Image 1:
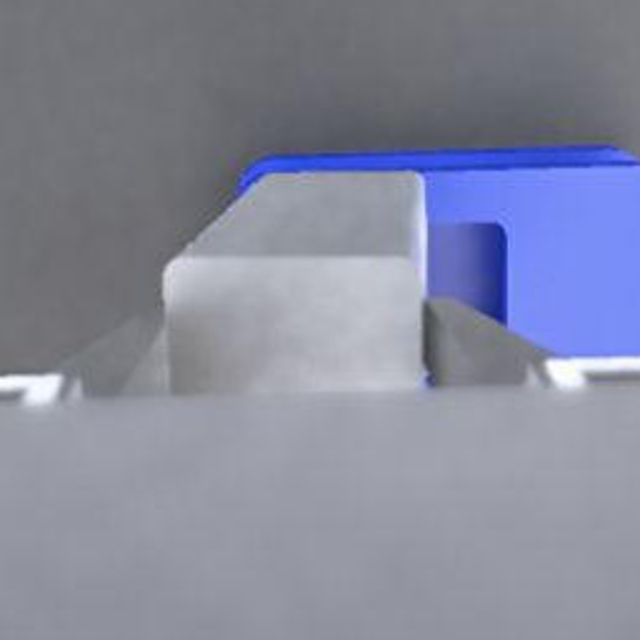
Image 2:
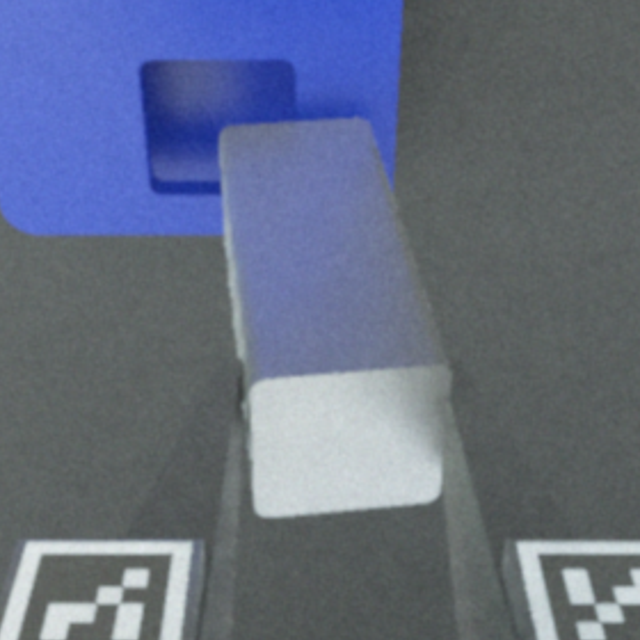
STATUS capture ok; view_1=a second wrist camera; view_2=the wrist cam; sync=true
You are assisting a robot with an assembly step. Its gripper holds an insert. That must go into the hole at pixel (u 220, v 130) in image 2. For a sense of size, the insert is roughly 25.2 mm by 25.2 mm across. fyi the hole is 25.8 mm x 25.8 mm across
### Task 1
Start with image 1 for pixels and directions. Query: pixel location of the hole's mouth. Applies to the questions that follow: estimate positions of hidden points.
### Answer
[424, 304]
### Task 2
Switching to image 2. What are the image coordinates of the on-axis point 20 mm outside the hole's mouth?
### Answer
[212, 191]
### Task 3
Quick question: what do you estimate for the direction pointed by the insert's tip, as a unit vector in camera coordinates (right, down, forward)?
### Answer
[-0.12, -0.61, 0.78]
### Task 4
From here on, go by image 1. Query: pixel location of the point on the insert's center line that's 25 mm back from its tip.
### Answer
[327, 293]
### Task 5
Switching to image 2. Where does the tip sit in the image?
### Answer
[295, 186]
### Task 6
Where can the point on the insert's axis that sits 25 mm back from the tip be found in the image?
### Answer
[314, 274]
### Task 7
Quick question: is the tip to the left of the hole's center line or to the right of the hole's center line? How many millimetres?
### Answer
right, 13.5 mm
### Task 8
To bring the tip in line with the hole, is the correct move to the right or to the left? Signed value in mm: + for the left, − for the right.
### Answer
13.5
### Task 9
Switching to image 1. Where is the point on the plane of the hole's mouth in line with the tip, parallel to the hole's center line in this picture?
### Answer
[342, 249]
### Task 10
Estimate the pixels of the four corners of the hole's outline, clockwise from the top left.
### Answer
[340, 226], [507, 221], [506, 380], [344, 385]
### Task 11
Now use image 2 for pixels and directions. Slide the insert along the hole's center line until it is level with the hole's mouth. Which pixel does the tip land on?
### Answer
[296, 177]
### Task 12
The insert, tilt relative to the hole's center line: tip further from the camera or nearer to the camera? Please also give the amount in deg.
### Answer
nearer, 1.8°
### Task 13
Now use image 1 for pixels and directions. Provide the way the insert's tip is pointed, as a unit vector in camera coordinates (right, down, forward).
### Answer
[0.12, -0.14, 0.98]
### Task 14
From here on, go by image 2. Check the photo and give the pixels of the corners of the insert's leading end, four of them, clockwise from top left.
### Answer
[218, 126], [371, 117], [366, 240], [225, 250]
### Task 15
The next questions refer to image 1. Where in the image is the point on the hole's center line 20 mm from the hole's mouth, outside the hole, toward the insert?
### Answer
[440, 345]
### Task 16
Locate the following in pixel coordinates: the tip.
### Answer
[342, 254]
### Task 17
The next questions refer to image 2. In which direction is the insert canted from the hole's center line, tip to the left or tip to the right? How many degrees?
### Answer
left, 7.0°
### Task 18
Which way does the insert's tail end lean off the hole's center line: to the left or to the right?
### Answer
right
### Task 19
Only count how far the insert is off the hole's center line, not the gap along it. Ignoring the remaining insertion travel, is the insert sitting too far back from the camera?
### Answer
Yes.
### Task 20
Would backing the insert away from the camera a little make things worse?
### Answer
Yes
